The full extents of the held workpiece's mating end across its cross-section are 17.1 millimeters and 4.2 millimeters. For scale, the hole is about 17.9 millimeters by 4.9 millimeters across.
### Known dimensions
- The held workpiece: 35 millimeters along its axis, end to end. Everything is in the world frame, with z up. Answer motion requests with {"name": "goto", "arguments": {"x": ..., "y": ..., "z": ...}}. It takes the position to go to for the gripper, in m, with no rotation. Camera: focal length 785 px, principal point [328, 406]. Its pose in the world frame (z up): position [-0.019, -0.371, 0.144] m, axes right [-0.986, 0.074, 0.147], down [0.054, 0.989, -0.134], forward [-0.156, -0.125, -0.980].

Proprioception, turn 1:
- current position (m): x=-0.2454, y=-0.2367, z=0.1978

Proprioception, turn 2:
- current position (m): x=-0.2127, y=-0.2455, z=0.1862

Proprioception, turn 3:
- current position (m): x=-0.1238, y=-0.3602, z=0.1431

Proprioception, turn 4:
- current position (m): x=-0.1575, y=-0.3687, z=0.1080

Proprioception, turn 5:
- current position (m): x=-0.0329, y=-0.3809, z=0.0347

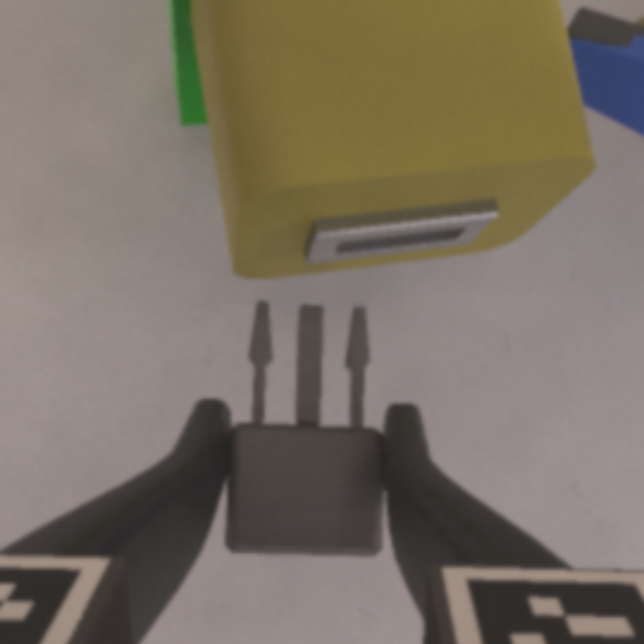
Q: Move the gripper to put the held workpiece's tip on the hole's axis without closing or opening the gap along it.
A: {"name": "goto", "arguments": {"x": -0.0450, "y": -0.3821, "z": 0.0432}}

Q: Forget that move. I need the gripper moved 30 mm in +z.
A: {"name": "goto", "arguments": {"x": -0.0329, "y": -0.3809, "z": 0.0647}}

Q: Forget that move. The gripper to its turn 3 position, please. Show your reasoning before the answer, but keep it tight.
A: Now at x=-0.0329, y=-0.3809, z=0.0347
Move by x=-0.0909, y=0.0207, z=0.1084
x: -0.0329 - 0.0909 = -0.1238
y: -0.3809 + 0.0207 = -0.3602
z: 0.0347 + 0.1084 = 0.1431
Answer: {"name": "goto", "arguments": {"x": -0.1238, "y": -0.3602, "z": 0.1431}}
